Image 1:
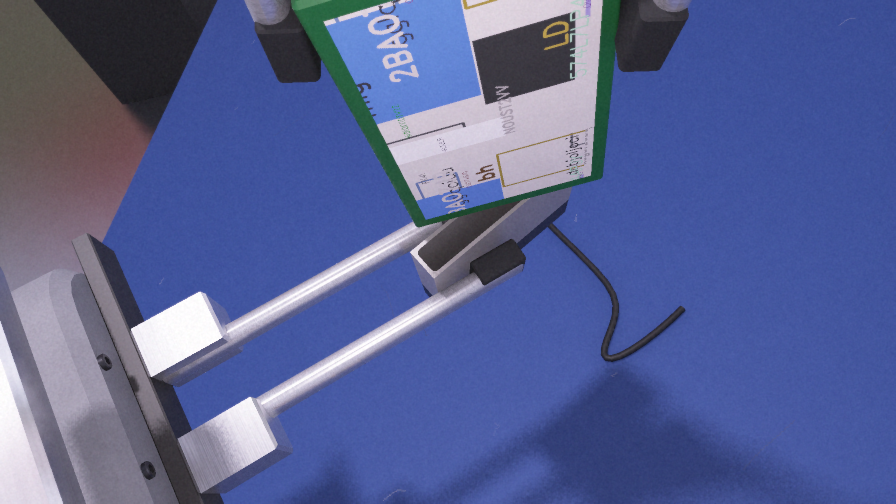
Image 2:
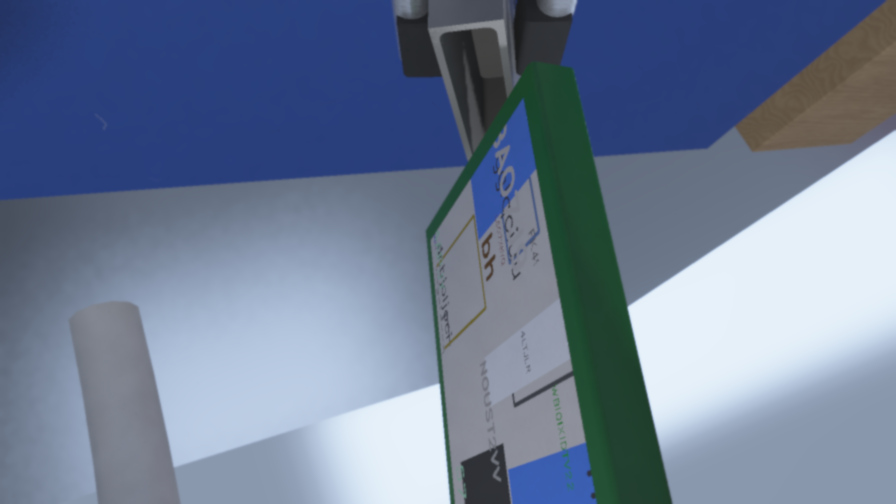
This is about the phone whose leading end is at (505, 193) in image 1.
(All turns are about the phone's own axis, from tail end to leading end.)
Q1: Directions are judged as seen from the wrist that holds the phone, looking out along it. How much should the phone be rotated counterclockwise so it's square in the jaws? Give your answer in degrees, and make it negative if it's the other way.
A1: -10
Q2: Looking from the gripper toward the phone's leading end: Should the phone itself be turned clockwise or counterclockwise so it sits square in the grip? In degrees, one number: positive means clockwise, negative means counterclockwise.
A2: 10
